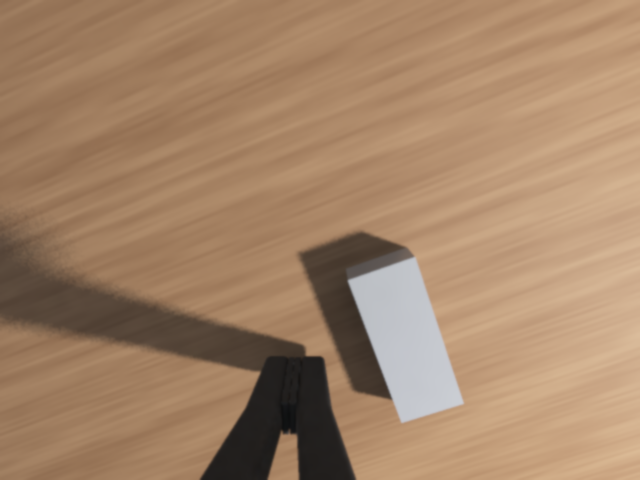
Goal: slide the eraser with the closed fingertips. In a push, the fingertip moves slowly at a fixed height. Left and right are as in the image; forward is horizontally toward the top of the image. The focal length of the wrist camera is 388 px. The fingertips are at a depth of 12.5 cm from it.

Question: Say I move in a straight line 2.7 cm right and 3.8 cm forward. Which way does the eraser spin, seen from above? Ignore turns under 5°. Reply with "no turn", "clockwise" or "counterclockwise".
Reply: clockwise

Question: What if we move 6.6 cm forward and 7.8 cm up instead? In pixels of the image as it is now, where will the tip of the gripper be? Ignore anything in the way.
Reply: (220, 191)
